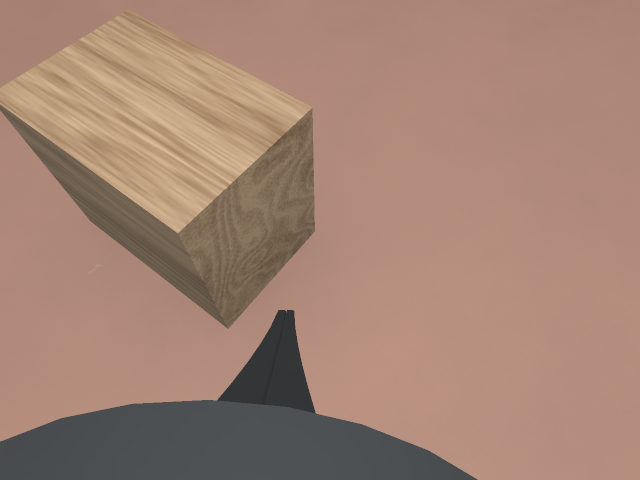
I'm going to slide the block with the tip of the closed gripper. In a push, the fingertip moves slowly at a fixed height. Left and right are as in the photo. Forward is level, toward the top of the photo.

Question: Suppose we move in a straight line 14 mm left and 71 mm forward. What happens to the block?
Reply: It slides, and turns counterclockwise by about 30° (seen from above).
